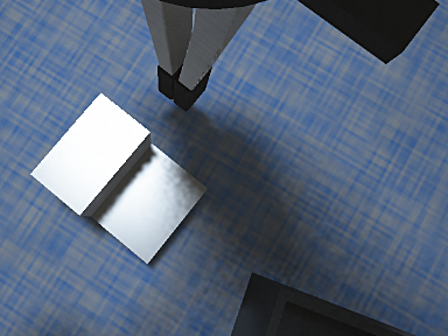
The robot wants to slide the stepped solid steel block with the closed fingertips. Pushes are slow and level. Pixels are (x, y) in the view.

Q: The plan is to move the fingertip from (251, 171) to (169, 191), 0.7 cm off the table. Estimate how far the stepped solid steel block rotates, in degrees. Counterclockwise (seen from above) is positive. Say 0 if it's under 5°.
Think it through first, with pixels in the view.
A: In the view, it goes mostly left.
The center of mass is at (115, 174).
The push's line passes below the center of mass.
Pushing left, below the center of mass, turns it clockwise.
Answer: -26
